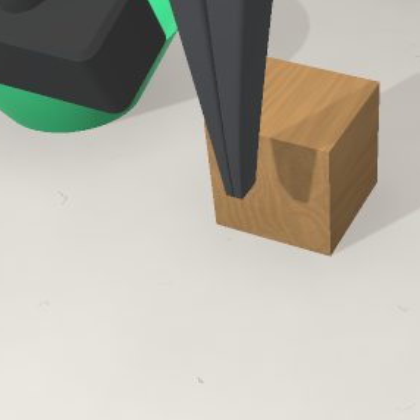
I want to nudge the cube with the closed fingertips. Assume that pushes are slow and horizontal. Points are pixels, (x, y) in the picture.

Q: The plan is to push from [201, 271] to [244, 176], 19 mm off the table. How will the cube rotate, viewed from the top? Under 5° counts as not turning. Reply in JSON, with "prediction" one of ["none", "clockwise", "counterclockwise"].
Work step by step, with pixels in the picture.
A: In the picture, it goes mostly up.
The center of mass is at [296, 154]. Projected to the push's height, it's at [297, 170].
The push's line passes left of the center of mass.
Pushing up, left of the center of mass, turns it clockwise.
Answer: {"prediction": "clockwise"}
